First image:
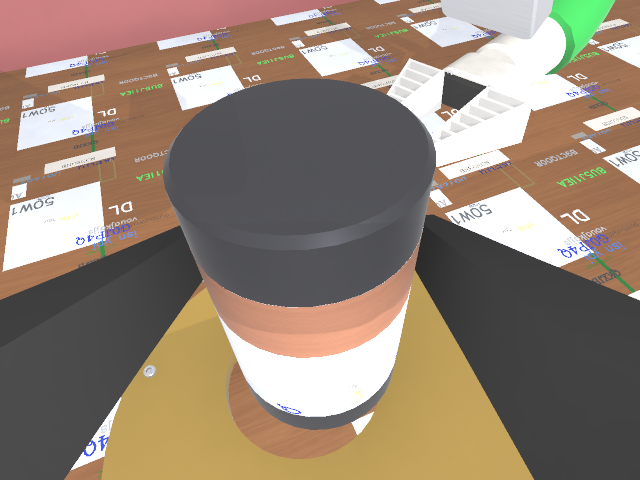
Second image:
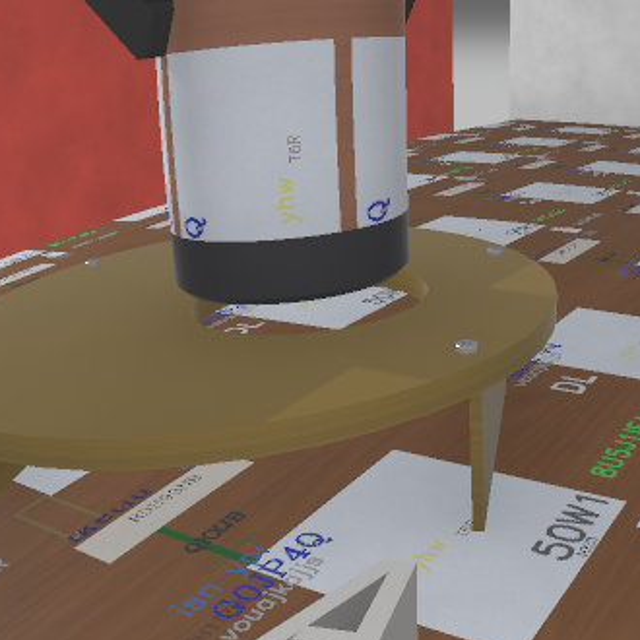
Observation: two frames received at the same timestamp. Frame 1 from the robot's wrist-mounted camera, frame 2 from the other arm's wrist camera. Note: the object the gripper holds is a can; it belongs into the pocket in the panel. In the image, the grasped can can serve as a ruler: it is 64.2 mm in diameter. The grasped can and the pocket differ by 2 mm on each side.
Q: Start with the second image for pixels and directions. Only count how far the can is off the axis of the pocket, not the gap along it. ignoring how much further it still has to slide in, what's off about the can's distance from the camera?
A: it's too close
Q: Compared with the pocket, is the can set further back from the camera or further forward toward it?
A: Further forward
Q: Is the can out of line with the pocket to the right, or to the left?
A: left
